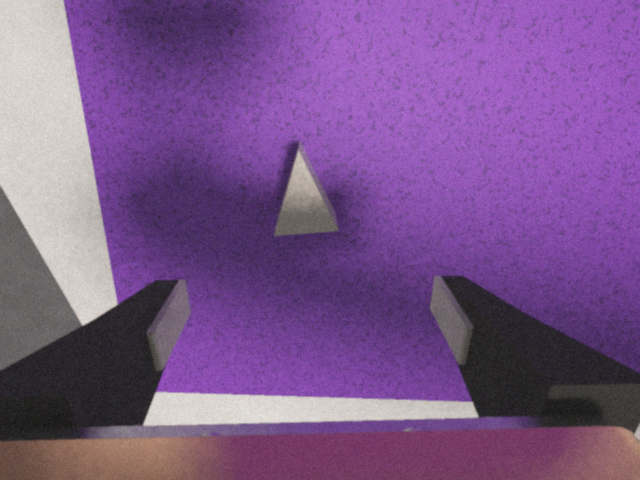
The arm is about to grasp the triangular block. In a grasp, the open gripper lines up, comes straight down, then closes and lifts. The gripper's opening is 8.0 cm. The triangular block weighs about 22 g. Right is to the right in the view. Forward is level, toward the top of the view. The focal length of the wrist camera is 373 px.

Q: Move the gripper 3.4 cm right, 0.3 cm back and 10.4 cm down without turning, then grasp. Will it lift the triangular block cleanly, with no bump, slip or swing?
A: No.

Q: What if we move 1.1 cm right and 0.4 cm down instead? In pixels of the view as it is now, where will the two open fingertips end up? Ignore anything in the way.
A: (225, 289) and (461, 285)

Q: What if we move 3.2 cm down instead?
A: (211, 253) and (408, 250)
